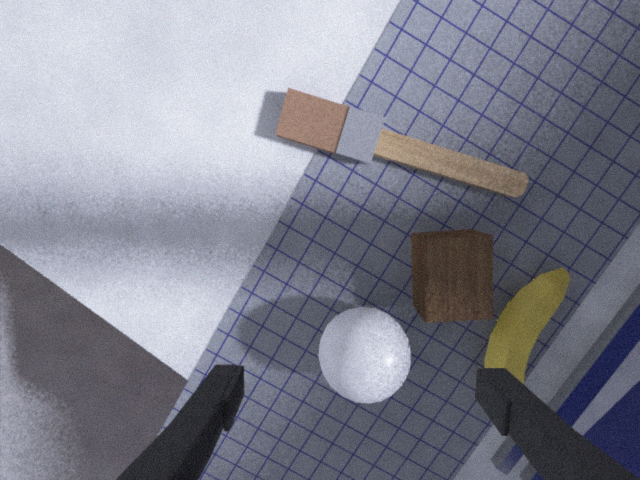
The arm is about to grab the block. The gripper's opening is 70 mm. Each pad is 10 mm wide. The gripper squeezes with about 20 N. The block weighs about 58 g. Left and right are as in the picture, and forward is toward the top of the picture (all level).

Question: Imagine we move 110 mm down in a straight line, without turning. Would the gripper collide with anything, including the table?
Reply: No.
